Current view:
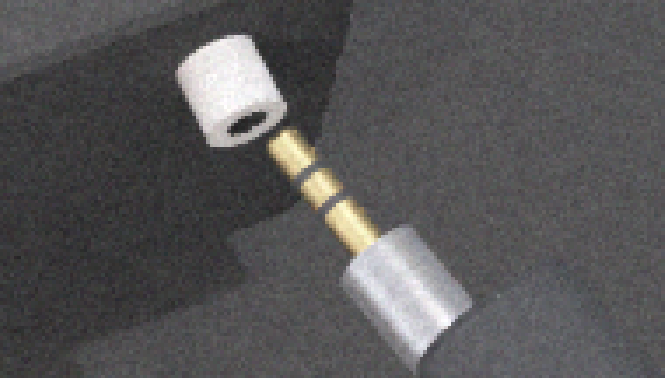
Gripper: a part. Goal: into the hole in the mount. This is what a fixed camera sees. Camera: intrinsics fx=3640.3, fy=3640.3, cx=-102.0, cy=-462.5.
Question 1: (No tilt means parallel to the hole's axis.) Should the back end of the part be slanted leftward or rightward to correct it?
It should be slanted leftward.
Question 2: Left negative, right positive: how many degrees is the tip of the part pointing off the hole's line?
-12°
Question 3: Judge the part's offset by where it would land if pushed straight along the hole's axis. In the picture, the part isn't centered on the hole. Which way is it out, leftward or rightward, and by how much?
Rightward, 2 mm
